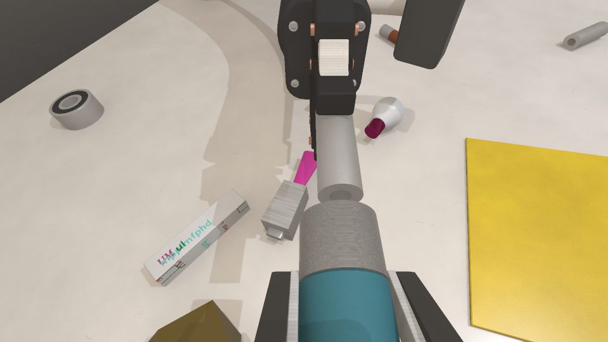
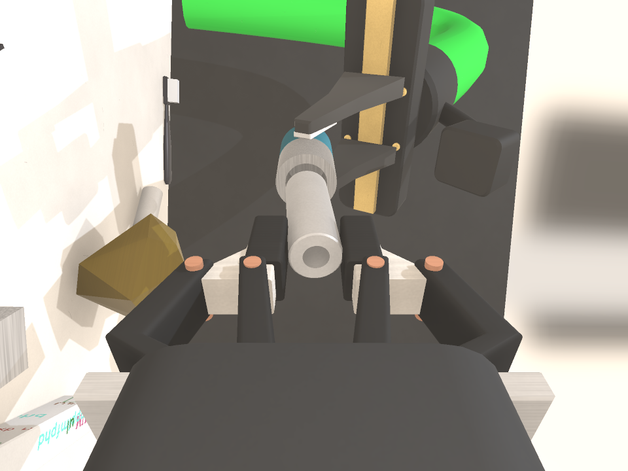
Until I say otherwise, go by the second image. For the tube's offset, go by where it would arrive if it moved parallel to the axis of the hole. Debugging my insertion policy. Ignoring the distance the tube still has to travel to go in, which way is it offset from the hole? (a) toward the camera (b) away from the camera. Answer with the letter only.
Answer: a

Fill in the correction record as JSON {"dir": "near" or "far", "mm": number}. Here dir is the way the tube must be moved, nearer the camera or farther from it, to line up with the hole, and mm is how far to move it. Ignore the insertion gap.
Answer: {"dir": "far", "mm": 2}

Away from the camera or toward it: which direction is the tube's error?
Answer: Toward the camera.

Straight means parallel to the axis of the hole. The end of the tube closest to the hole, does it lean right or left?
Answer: It leans left.
